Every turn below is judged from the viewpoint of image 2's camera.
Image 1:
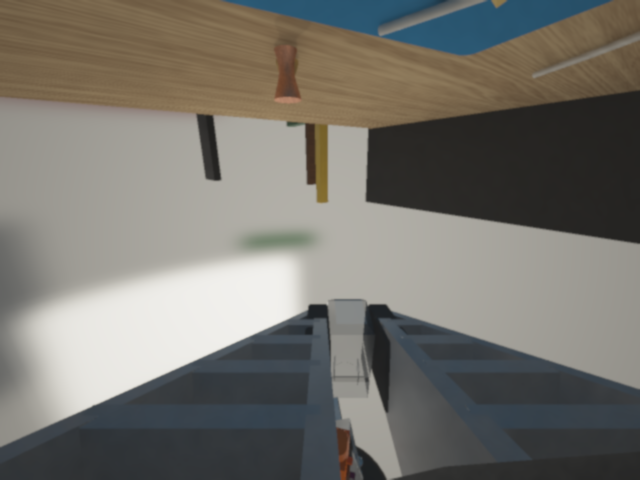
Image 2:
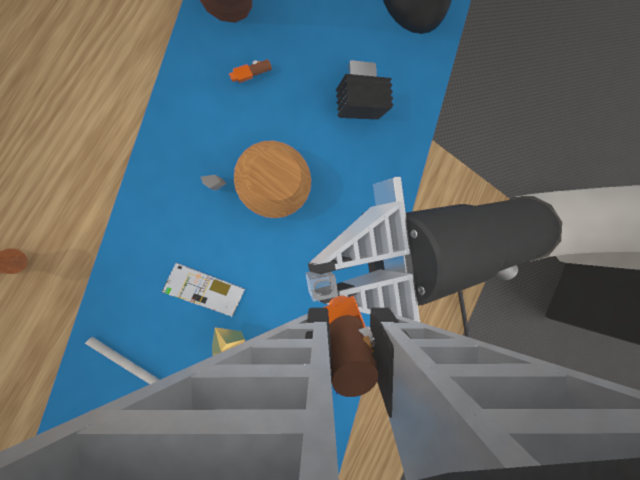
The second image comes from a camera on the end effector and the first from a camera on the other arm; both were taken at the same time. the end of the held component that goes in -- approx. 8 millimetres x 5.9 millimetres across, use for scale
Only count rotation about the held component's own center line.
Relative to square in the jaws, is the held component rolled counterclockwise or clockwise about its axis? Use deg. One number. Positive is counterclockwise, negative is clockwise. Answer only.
22
